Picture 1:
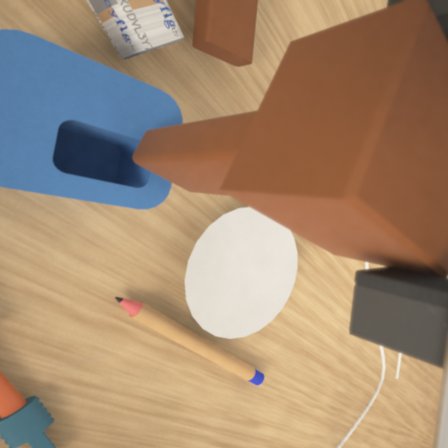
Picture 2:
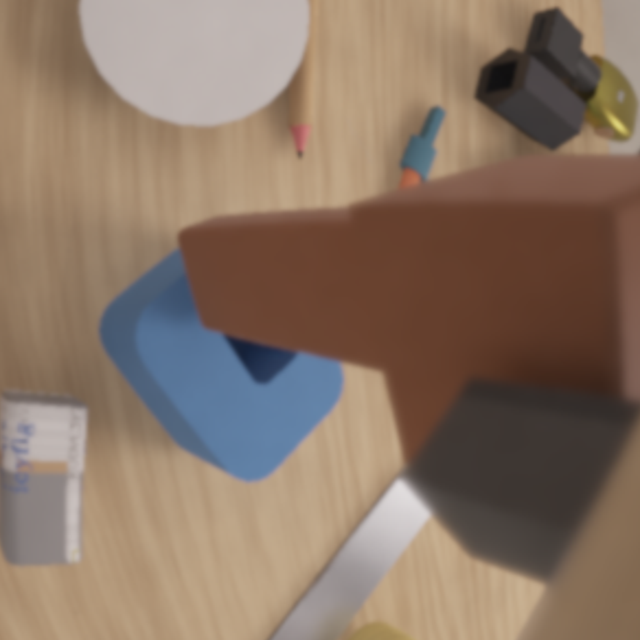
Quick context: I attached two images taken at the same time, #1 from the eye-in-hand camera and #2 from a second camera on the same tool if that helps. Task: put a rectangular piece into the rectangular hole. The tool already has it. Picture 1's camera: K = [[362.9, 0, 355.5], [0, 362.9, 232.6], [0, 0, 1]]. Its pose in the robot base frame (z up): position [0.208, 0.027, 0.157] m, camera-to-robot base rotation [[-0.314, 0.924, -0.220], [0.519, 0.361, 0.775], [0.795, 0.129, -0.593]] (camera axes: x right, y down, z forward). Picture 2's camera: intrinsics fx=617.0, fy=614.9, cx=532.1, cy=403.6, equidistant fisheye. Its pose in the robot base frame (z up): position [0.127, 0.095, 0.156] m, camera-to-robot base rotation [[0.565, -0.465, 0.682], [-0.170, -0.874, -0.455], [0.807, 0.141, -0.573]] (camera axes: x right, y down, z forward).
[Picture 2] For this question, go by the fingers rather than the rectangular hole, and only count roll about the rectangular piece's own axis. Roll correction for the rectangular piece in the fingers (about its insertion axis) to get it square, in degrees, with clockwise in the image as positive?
-22°

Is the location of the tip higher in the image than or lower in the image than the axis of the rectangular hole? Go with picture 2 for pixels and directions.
higher

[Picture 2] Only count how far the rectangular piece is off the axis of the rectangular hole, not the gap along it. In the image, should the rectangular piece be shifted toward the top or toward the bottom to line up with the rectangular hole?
Toward the bottom

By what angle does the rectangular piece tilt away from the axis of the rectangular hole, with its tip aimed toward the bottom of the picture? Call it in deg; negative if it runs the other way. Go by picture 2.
-3

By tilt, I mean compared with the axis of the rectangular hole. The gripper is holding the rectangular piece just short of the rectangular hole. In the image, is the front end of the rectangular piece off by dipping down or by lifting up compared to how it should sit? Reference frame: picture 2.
up

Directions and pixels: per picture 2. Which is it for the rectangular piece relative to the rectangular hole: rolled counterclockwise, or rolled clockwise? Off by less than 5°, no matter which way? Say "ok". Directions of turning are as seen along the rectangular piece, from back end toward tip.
clockwise

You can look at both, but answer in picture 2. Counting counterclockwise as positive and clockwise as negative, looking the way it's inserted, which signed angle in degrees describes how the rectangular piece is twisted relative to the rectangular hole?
-16°

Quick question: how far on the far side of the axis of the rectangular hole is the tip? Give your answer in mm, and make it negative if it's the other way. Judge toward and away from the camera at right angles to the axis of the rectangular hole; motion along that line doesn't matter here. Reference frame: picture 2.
-12.7

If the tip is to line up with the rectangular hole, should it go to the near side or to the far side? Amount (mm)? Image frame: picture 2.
12.7 mm to the far side

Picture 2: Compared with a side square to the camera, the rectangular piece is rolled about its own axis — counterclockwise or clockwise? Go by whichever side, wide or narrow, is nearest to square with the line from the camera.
counterclockwise

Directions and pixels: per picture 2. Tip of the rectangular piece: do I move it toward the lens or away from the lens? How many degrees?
Away from the lens, 2°

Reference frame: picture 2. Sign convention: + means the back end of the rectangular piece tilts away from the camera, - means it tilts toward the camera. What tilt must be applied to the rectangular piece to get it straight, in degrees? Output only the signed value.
-2
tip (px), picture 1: (172, 162)
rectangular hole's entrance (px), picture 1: (107, 156)
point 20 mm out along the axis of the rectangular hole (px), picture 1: (137, 156)
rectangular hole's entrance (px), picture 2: (255, 327)
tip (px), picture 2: (213, 272)
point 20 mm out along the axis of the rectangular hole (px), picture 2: (303, 332)
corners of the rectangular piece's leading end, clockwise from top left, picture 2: (175, 230), (225, 212), (250, 311), (203, 333)
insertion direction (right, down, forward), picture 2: [-0.81, -0.14, 0.57]
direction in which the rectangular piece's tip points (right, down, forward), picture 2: [-0.83, -0.20, 0.53]
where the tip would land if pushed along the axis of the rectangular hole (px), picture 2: (206, 273)
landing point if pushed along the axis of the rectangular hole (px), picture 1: (167, 162)

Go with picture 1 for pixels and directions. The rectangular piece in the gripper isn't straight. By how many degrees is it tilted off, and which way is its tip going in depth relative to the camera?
4°, tip away from the camera

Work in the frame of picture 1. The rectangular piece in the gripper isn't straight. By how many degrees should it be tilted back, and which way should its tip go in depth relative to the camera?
4°, tip toward the camera

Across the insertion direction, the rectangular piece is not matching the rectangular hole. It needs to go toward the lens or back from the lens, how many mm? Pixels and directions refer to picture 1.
Toward the lens, 17.1 mm.

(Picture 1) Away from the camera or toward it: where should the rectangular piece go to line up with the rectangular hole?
Toward it
